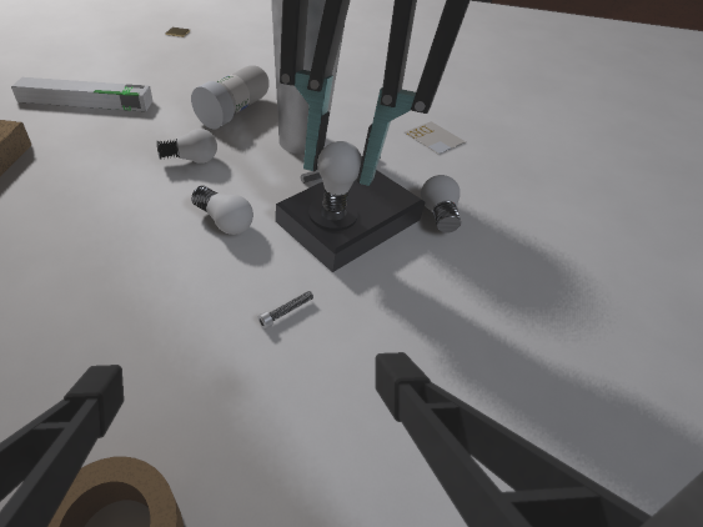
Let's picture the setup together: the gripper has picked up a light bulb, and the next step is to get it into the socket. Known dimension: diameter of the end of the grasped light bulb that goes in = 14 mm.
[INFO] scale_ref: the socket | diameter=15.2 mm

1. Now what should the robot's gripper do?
It's lined up and straight, so push it straight in.
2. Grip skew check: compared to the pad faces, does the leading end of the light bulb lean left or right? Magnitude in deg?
0 deg
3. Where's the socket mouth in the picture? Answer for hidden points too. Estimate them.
(333, 211)
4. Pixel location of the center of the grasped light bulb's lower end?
(334, 206)
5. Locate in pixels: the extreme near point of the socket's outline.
(332, 220)
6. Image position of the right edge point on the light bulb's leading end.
(346, 207)
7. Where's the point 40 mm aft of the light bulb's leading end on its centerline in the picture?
(342, 146)
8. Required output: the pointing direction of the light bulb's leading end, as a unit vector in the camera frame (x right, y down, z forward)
[-0.02, 0.71, 0.71]
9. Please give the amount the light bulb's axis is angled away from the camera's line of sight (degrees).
50 deg
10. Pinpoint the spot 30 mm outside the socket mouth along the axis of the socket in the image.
(338, 168)
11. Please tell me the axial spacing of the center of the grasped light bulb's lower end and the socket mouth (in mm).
4.1 mm
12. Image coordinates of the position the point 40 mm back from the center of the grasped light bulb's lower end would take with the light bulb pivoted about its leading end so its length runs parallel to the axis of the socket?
(341, 146)
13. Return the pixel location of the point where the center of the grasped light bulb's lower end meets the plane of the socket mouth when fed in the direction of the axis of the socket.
(333, 211)
